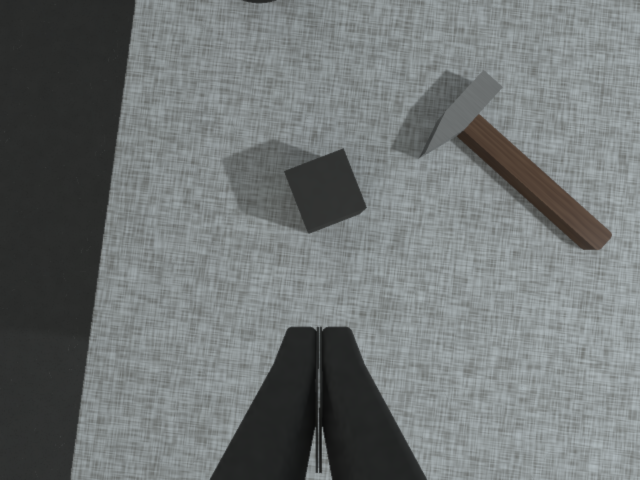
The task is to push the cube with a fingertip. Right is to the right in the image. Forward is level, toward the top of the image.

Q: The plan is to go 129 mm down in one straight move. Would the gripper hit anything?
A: No
